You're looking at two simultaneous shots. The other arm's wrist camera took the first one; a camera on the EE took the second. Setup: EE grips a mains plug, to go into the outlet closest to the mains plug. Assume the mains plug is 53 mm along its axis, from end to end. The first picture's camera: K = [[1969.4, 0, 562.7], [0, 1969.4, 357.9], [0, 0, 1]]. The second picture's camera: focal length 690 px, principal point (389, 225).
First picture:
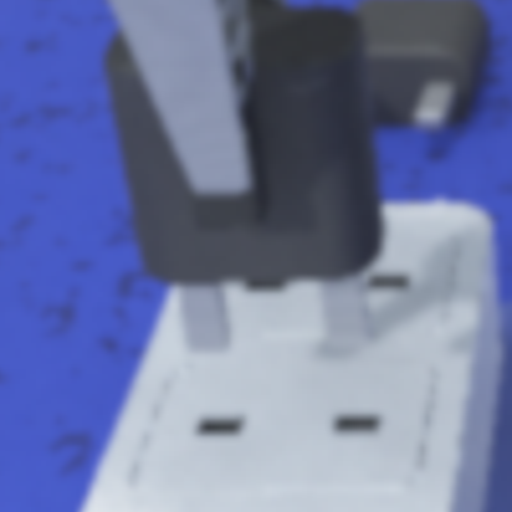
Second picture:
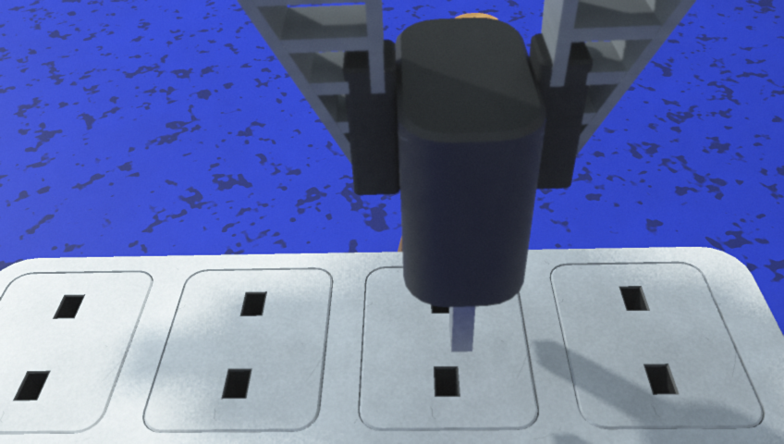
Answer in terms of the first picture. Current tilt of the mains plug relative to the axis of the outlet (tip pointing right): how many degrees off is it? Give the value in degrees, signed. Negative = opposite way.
0
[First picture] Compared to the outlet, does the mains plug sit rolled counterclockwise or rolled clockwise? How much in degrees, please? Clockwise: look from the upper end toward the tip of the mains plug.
counterclockwise, 1 degree
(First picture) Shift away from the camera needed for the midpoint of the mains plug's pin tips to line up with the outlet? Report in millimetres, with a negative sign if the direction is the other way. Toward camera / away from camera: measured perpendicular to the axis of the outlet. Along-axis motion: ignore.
-2
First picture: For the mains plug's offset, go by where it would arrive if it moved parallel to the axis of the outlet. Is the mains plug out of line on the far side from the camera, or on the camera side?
On the far side from the camera, 2 mm.
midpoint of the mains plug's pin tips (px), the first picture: (279, 346)
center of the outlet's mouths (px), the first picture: (288, 424)
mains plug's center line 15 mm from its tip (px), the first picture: (267, 263)
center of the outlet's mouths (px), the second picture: (444, 338)
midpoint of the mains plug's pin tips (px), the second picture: (455, 297)
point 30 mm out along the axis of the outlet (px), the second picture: (446, 238)
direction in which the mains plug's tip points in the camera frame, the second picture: [0.04, 0.74, 0.67]
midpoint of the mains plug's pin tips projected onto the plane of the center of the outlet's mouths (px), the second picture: (454, 338)
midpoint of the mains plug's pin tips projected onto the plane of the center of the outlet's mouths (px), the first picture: (290, 416)
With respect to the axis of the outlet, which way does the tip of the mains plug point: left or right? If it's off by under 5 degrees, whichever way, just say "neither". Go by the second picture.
neither
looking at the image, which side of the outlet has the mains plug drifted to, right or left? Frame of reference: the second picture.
right
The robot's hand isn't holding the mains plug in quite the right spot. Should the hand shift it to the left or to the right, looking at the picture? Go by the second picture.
It should shift it to the left.
